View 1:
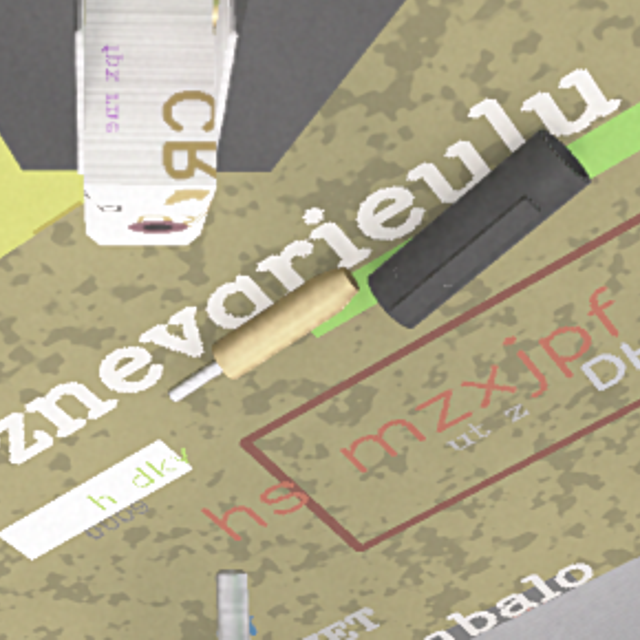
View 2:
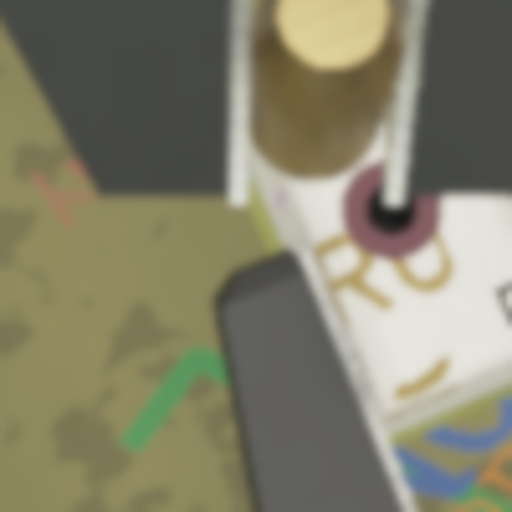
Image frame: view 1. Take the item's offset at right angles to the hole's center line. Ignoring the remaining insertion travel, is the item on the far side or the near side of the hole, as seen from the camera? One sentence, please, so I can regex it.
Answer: It is on the far side.
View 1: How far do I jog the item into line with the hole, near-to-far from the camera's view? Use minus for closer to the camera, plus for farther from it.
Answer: -0.7 mm
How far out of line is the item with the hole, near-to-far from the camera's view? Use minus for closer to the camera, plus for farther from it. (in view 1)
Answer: +0.7 mm
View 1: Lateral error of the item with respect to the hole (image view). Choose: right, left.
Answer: Right
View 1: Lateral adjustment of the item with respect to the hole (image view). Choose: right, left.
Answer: Left
